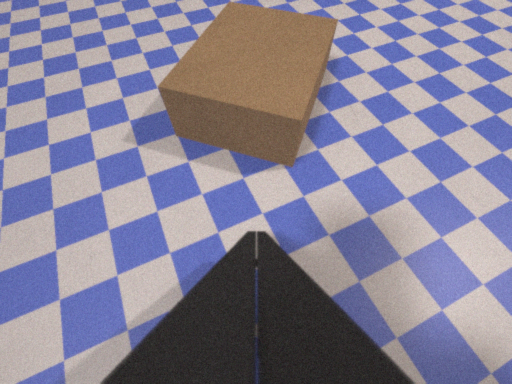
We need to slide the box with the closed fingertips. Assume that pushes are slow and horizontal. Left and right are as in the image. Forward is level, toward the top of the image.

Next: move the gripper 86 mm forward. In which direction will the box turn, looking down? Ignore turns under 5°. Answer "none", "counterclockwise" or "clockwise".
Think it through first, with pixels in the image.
The push goes from (256, 243) to (255, 109).
In the image, it goes mostly up.
The center of mass is at (258, 77).
The push's line passes through the center of mass.
Pushing up, through the center of mass, slides it with almost no turn.
Answer: none
